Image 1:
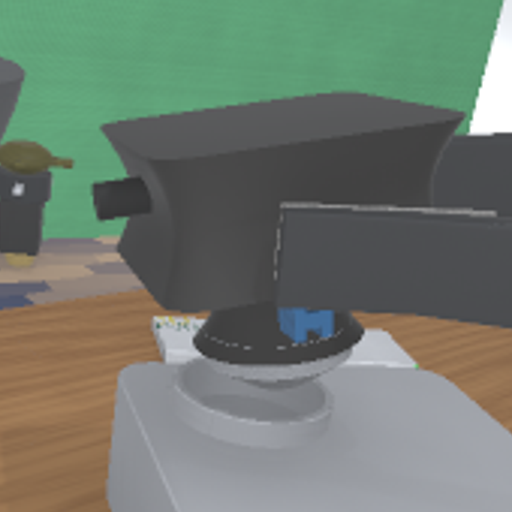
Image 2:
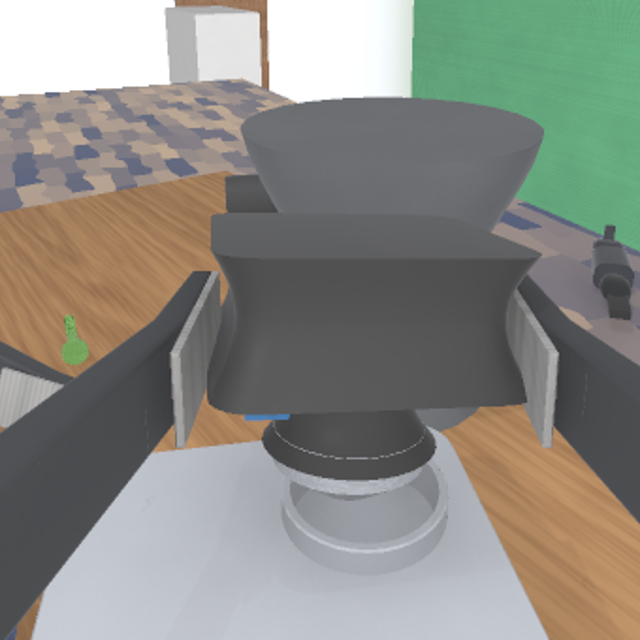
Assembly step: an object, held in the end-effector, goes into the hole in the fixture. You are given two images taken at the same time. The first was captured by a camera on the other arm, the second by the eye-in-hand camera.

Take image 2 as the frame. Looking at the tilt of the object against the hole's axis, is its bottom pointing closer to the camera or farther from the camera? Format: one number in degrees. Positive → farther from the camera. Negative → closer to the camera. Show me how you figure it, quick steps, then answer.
If it were straight, the object would be seen about 50° from end-on
It's seen about 62° from end-on
Its rear end leans 62 - 50 = 12° farther from the camera, so its bottom points closer to the camera
So: -12
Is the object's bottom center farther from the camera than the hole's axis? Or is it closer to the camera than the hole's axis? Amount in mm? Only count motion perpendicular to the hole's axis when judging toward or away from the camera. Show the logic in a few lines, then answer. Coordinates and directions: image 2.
Image 2: bottom at (347, 483), hole at (364, 485)
Image 1: bottom at (279, 377), hole at (253, 386)
Let g be the gap along the axis, d the offset away from image 2's camera, and s the offset to the right in image 2
s ≈ -3.6 mm
In image 2 it looks 0.3 mm out along the axis: 0.76 g + 0.65 d + 0.01 s = 0.3
In image 1 it looks 5.2 mm across the axis (right is positive): -0.98 d - 0.19 s = 5.2
Solving: g = 4.4 mm, d = -4.6 mm
So: Closer, 4.6 mm
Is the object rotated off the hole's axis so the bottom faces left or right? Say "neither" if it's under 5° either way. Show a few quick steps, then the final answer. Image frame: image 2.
Bottom at (347, 483)
50 mm back along its center line: (356, 244)
If it were straight, that would be at (347, 260)
The difference has a component of 8.1 px right
At about 5.15 px/mm, that's 8.1 / 5.15 = 1.6 mm
Its rear end leans asin(1.6 / 50) = 2° that way, so its bottom points left
So: neither
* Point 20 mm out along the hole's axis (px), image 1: (269, 299)
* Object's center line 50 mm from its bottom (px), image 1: (266, 134)
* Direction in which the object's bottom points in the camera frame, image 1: [0.10, 0.89, 0.45]
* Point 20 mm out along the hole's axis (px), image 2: (365, 404)
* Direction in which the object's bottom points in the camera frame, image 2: [-0.04, 1.00, 0.07]
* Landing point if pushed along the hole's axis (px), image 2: (347, 500)
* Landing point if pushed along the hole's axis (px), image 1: (276, 395)
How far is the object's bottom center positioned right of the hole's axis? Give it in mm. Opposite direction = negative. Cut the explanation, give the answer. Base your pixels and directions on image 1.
5.2
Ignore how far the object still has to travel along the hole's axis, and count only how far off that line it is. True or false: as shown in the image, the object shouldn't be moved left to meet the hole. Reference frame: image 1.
False
